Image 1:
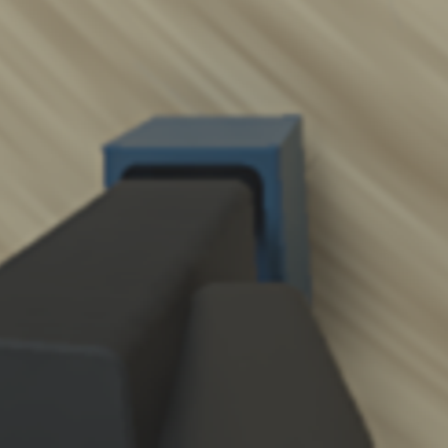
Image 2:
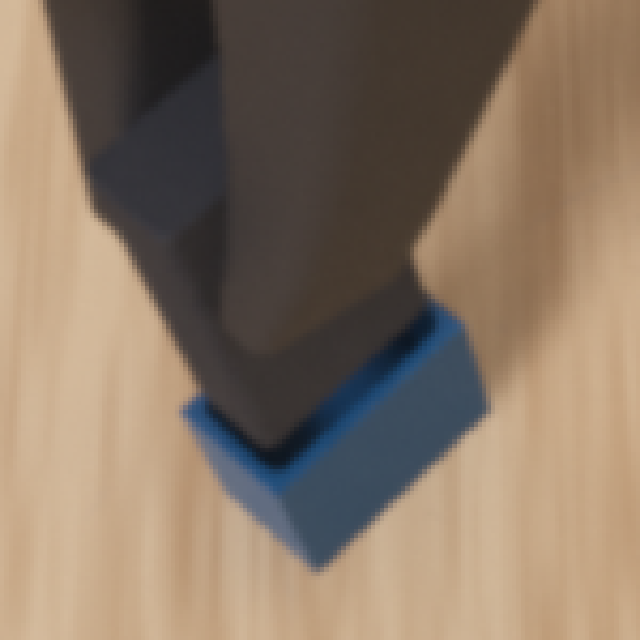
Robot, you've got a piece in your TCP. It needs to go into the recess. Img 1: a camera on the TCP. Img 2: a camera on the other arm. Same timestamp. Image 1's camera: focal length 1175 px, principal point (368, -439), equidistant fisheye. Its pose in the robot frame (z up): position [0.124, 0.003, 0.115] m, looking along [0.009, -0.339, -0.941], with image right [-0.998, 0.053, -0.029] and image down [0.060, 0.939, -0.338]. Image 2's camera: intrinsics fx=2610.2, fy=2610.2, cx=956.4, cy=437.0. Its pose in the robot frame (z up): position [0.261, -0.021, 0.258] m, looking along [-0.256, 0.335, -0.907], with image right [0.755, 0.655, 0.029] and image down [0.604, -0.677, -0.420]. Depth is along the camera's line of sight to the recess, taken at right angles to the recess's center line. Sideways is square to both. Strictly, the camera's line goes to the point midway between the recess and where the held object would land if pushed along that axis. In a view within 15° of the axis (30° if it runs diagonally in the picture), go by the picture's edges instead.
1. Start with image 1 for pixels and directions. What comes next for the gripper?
It's lined up and straight, so guide it straight in.
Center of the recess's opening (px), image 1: (197, 299)
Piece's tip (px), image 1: (188, 316)
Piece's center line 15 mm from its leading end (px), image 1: (147, 379)
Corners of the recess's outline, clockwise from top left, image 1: (117, 163), (262, 163), (279, 428), (136, 424)
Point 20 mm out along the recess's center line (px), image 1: (145, 380)
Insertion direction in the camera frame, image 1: [0.03, 0.34, 0.94]
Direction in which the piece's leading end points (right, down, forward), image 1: [0.03, 0.34, 0.94]
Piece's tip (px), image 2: (314, 344)
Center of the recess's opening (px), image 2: (322, 365)
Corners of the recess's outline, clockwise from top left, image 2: (197, 407), (366, 256), (445, 323), (277, 478)
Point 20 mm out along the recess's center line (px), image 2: (281, 269)
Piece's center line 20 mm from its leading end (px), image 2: (272, 245)
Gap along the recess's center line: 4.4 mm
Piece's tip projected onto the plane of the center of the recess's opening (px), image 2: (323, 364)
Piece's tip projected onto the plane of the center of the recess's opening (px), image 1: (198, 301)
